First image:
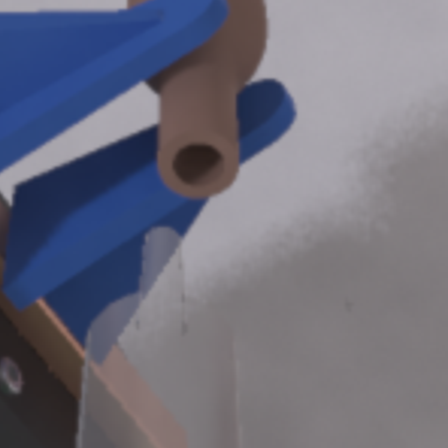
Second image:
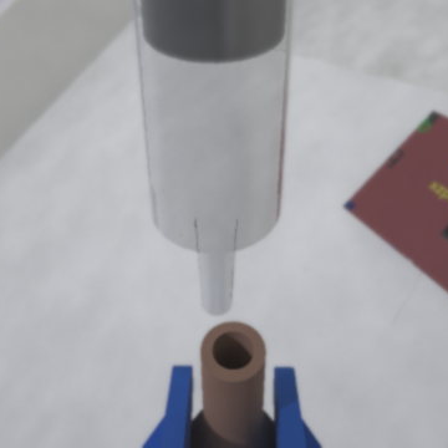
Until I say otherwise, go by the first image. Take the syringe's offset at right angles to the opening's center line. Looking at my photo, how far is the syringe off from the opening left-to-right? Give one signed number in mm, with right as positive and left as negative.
-4.1 mm
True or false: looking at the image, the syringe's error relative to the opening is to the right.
False
